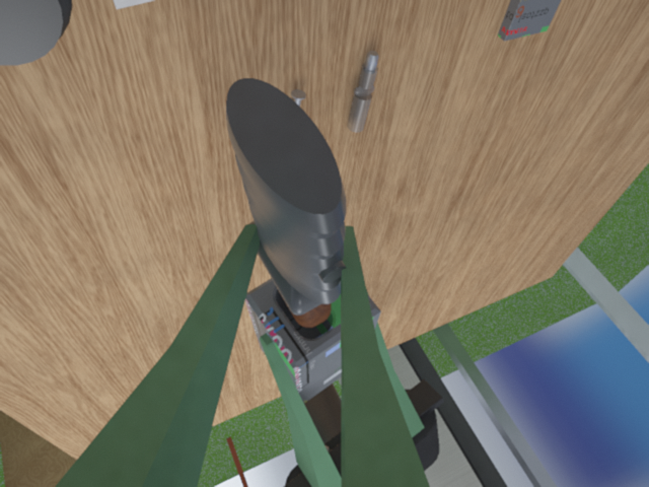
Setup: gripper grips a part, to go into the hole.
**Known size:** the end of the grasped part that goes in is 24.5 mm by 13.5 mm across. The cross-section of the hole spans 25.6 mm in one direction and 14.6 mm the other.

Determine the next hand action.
Tilt the part's rear end 2° right, pivoting on its tip. Turn it 5° counterclockwise, as seen from its rear end. Then guide it straight in.

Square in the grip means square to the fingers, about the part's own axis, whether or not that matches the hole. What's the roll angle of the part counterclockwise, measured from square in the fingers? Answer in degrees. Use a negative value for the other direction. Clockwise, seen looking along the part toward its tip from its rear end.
32

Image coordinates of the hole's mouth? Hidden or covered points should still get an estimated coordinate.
[303, 306]

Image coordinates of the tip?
[303, 296]

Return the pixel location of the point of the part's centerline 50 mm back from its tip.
[293, 230]

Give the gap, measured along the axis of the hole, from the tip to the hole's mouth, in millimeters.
9.0 mm

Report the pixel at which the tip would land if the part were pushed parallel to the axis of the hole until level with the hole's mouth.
[303, 305]

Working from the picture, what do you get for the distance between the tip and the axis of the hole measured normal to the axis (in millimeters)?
0.5 mm
